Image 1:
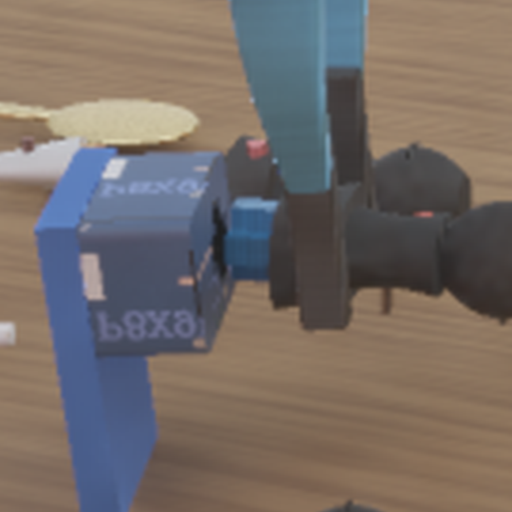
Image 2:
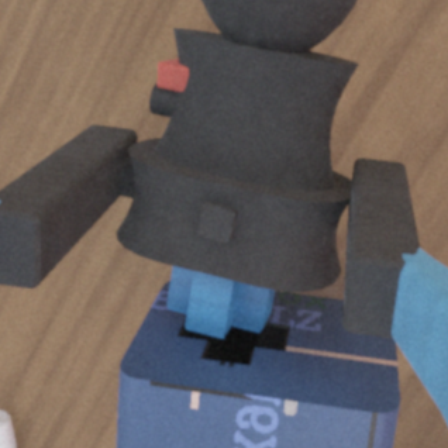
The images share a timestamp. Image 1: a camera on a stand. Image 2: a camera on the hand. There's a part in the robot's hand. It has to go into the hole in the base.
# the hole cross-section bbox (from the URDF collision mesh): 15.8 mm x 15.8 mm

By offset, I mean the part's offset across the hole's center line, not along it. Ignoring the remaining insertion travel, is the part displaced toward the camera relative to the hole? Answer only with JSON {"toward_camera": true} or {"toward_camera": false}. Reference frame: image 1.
{"toward_camera": false}
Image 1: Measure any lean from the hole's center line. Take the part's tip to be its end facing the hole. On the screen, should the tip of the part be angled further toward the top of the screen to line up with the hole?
No
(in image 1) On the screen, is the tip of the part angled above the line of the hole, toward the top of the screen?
Yes
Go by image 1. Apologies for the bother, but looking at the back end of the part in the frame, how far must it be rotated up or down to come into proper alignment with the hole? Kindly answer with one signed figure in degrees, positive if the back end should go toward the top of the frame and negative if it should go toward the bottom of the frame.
+6.6°
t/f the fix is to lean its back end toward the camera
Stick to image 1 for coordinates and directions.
false
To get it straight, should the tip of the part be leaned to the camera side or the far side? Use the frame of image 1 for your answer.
Lean it 1.5° to the camera side.
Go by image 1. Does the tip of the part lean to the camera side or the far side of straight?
It leans to the far side, by 1.5°.
